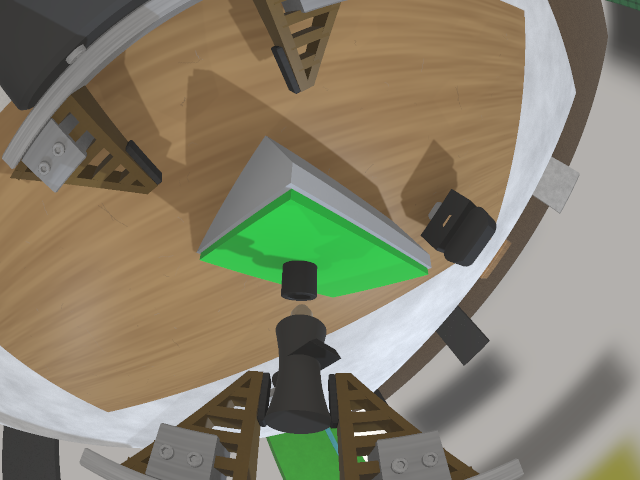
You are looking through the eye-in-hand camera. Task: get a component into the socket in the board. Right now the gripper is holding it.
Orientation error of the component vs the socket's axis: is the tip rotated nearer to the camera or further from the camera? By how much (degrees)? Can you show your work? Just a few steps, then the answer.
If it were straight, the component would be seen about 80° from end-on
It's seen about 43° from end-on
Its back end leans 80 - 43 = 37° nearer to the camera, so its tip points further from the camera
=> Further, 37°
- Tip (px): [302, 309]
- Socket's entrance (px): [298, 297]
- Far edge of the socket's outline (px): [298, 299]
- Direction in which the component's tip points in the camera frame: [-0.02, -0.46, 0.89]
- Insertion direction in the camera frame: [0.01, -0.90, 0.43]
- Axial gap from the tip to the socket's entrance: 5.8 mm
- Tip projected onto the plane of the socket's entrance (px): [302, 295]
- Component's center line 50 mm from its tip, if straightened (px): [299, 427]
